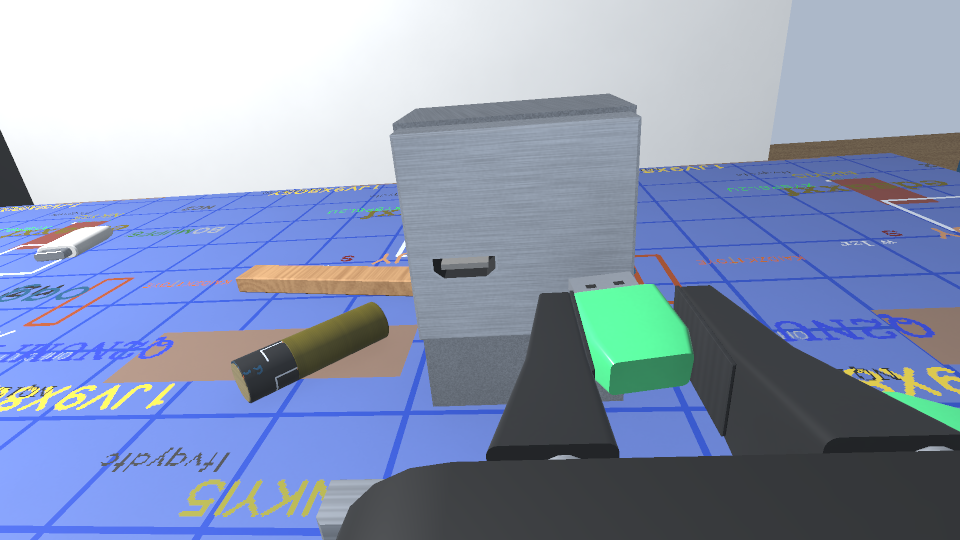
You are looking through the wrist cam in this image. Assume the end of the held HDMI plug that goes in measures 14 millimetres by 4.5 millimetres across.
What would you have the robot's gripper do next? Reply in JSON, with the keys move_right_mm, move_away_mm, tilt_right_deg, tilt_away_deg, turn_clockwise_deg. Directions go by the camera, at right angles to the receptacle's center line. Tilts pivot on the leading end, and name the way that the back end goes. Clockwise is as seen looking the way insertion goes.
{"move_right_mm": -30.1, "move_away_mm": -5.8, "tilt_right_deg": -8, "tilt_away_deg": -9, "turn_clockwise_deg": 0}
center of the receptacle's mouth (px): (464, 267)
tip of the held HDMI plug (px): (598, 282)
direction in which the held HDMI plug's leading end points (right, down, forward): [-0.11, -0.52, 0.85]
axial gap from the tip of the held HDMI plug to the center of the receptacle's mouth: 3.2 mm
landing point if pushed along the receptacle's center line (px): (596, 276)
